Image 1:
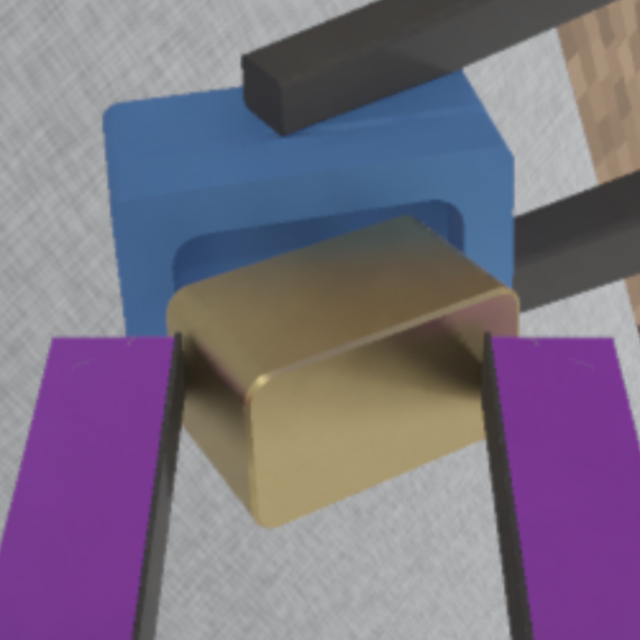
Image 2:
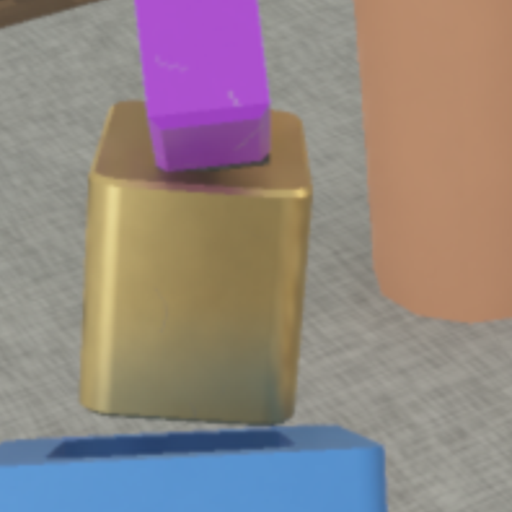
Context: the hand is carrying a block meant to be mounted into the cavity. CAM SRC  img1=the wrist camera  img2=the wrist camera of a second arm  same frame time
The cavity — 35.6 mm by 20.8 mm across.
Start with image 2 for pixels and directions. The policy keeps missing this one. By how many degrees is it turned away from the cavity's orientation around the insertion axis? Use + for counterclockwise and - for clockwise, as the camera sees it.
-1.9°
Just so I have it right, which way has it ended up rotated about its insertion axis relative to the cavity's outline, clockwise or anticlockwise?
Clockwise
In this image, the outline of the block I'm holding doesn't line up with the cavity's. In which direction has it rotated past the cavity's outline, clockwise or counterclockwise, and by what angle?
Clockwise, 1.9°.
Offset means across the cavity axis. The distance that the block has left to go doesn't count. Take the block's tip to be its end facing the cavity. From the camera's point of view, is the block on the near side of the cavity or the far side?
The far side.
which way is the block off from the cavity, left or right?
right
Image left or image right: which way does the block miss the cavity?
Image right
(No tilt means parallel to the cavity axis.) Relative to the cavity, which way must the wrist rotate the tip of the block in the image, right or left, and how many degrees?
Right, 6.0 degrees
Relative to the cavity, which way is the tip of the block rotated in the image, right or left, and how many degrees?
Left, 6.0 degrees
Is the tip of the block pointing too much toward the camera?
No
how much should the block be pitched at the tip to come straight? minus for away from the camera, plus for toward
+18.7°
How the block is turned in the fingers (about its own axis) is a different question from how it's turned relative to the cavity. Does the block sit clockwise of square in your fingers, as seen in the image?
No
